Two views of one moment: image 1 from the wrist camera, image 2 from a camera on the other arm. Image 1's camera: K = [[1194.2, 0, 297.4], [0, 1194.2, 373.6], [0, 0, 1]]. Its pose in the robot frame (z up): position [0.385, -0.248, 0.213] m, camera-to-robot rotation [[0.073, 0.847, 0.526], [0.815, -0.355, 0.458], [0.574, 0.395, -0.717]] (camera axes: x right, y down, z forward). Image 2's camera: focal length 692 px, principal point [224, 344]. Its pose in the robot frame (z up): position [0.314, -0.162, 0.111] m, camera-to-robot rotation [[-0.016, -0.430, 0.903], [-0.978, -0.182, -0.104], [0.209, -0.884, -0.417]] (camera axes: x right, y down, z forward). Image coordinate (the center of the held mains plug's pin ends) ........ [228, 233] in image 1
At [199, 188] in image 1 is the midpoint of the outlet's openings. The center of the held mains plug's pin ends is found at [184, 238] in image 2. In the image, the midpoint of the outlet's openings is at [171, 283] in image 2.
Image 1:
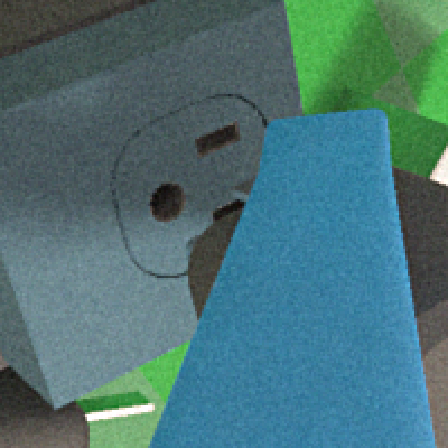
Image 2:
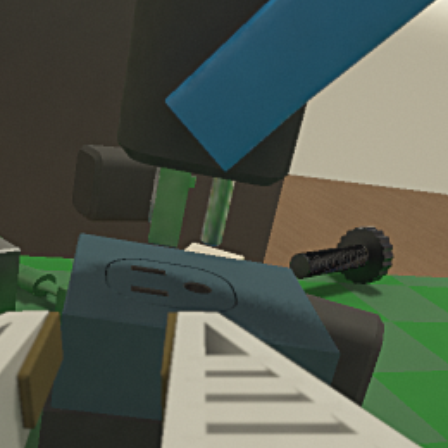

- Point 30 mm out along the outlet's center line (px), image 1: [309, 248]
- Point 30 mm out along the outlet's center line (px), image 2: [197, 148]
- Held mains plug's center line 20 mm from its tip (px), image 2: [202, 149]
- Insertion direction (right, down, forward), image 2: [-0.21, 0.88, 0.42]
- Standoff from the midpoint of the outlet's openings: 9.4 mm
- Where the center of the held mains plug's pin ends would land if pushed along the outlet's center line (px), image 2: [176, 277]
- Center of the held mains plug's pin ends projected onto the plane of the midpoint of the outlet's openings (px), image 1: [197, 215]
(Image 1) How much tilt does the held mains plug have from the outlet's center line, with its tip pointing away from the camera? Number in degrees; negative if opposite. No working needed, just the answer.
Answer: 2.3
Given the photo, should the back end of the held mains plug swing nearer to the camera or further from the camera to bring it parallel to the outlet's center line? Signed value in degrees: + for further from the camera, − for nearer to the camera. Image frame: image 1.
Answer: 2.3
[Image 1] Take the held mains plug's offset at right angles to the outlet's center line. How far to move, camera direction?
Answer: 2.3 mm toward the camera.
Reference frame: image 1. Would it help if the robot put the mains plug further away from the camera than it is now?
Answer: No
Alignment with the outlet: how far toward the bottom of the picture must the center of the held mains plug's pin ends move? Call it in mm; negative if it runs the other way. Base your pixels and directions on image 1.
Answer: -3.9
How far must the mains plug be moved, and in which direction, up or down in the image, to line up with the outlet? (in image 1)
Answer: 3.9 mm up
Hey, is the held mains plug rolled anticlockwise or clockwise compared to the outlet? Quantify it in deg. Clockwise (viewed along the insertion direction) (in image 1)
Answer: 0.7 degrees clockwise
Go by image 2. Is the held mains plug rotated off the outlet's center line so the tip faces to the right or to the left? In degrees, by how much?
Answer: 0.3 degrees left
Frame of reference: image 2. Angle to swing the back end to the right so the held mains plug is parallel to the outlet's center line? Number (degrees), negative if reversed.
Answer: -0.3
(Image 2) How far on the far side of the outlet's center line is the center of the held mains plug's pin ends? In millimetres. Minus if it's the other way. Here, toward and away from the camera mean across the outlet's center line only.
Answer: 4.5
